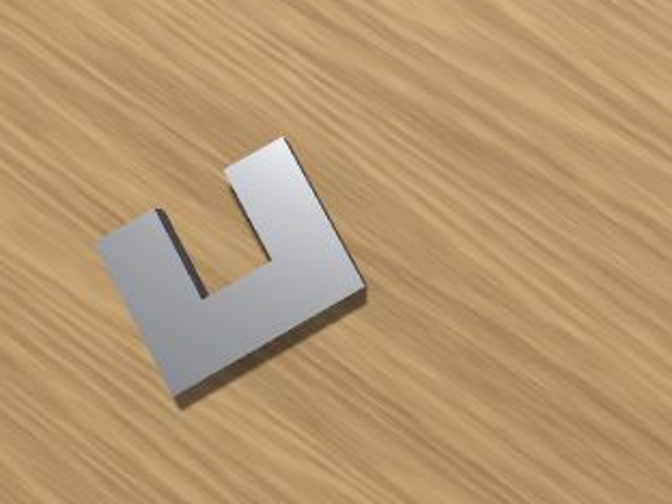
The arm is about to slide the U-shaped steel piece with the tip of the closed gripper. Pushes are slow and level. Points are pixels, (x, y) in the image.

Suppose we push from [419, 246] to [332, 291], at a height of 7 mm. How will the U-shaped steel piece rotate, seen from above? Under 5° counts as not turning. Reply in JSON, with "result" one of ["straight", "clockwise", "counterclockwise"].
{"result": "clockwise"}
